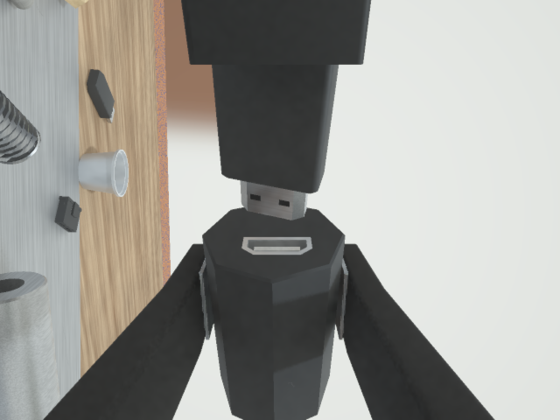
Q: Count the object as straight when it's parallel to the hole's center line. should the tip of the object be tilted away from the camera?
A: no
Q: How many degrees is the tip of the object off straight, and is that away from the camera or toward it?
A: 10°, away from the camera
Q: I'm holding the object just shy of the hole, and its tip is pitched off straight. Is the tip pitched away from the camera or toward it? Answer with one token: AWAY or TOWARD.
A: AWAY
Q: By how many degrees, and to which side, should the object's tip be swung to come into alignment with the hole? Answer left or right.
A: 2 degrees, right
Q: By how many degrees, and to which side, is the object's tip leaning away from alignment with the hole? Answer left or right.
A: 2 degrees, left
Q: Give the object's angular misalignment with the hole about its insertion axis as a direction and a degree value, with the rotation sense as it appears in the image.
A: clockwise 16 deg
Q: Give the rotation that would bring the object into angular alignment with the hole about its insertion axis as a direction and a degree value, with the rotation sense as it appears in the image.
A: anticlockwise 16 deg
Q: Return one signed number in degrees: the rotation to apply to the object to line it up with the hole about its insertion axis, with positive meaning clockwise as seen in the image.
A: -16
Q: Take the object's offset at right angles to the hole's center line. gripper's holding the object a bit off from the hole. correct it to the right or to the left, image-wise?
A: to the right
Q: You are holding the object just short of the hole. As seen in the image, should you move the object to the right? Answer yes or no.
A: Yes
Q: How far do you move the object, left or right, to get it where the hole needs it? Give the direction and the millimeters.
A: 1 mm right
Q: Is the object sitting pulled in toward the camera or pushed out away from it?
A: Pulled in toward the camera, 3 mm.
